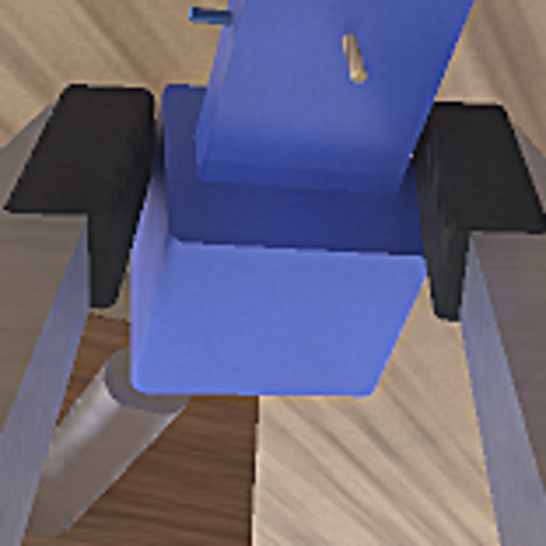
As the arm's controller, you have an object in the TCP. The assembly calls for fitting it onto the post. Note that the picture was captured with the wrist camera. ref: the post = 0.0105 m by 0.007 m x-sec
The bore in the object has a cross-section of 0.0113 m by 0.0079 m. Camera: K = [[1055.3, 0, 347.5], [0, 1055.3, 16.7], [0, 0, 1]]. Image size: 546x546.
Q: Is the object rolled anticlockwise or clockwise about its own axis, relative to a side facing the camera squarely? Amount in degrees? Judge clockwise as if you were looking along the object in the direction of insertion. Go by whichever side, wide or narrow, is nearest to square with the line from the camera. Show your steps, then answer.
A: Across its leading end, its midline runs from (130, 305) to (359, 314)
Square to the camera, that would run from (137, 274) to (360, 346)
So it's rolled about 20° anticlockwise
So: anticlockwise, 20°

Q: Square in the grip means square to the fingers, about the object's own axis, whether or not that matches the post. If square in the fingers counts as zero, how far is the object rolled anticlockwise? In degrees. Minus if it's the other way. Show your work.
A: Across its leading end, its midline runs from (130, 305) to (359, 314)
Square in the fingers, that would run from (131, 290) to (361, 329)
So it's rolled about 9° anticlockwise
So: 9

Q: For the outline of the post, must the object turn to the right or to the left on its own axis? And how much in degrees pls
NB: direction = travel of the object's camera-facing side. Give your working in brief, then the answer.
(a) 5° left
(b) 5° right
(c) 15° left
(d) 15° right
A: Across its leading end, its midline runs from (130, 305) to (359, 314)
Matched to the post, that would run from (130, 296) to (361, 323)
So it's rolled about 5° to the right
So: a

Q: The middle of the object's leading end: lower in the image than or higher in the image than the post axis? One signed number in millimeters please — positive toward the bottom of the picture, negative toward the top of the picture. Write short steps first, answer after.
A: Leading end at (248, 310), post at (149, 380)
Gap along the axis ≈ 25.6 mm
Pushed straight on, it lands at (155, 412)
Its miss has a component of 30.0 px toward the bottom of the picture
Scale that way ≈ 8.79 px/mm
Offset = 30.0 / 8.79 = 3.4 mm
So: 3.4

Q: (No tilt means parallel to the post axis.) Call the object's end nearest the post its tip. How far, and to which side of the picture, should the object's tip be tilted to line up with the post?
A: 12° to the left

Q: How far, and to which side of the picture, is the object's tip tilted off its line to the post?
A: 12° to the right

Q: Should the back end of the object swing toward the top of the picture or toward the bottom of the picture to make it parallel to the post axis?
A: down

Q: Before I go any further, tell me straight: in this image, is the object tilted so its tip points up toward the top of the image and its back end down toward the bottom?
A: No
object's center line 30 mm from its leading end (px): (328, 65)
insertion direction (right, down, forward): [-0.46, 0.62, 0.64]
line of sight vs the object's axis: 41°
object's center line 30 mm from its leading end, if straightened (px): (405, 138)
